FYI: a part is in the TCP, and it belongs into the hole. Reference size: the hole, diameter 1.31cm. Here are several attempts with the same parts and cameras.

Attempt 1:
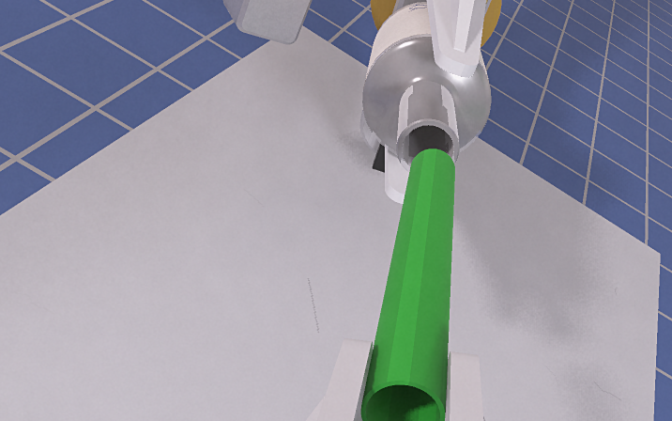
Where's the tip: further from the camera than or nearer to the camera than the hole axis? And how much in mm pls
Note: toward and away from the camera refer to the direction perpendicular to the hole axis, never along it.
nearer, 5.2 mm
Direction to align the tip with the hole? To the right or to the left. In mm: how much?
left, 1.0 mm
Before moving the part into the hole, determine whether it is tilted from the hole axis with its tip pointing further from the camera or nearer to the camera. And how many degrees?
further, 4°

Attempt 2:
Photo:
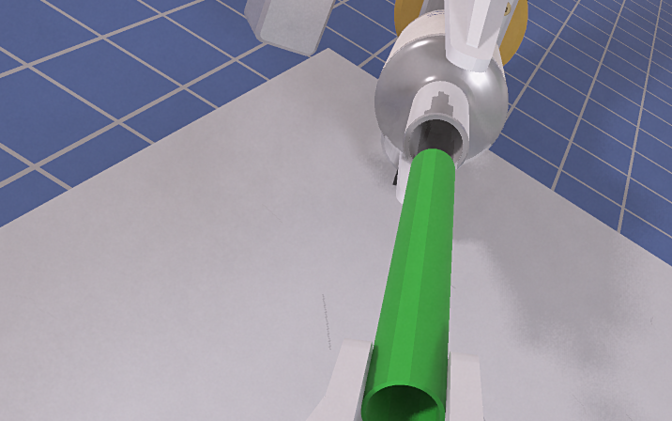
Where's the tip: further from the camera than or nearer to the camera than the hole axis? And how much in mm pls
0.0 mm
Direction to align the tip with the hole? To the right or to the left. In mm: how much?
0.0 mm
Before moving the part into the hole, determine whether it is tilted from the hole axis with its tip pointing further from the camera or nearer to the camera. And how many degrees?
0°

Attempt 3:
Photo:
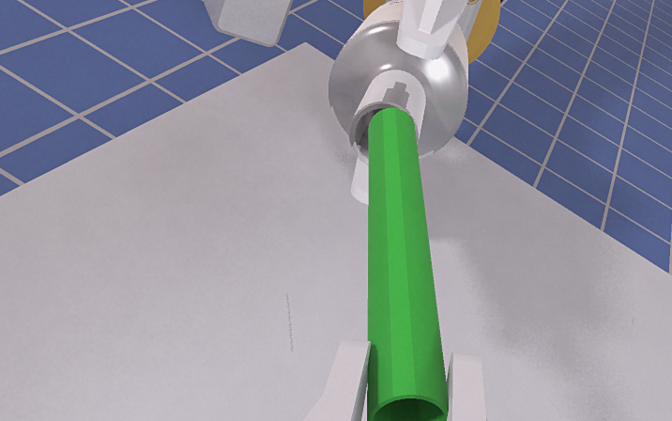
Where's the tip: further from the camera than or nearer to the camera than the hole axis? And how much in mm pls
nearer, 5.2 mm
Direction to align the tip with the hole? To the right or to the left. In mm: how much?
left, 1.3 mm
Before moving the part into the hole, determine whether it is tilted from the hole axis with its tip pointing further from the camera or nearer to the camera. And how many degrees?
nearer, 5°

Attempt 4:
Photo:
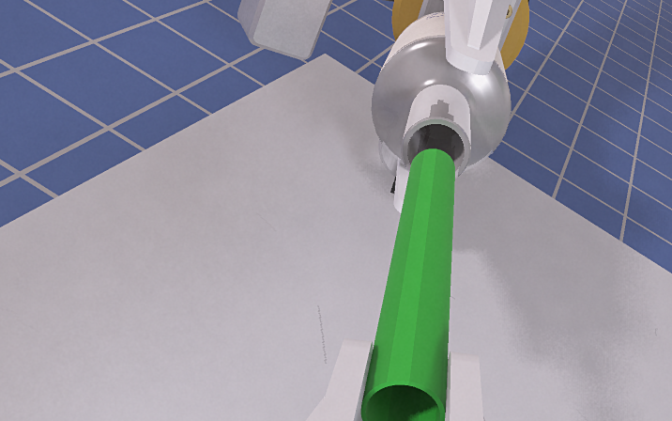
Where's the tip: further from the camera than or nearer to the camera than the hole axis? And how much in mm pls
further, 1.6 mm
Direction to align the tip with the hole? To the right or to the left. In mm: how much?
right, 0.2 mm
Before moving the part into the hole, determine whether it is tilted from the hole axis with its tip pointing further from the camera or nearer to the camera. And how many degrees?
nearer, 1°
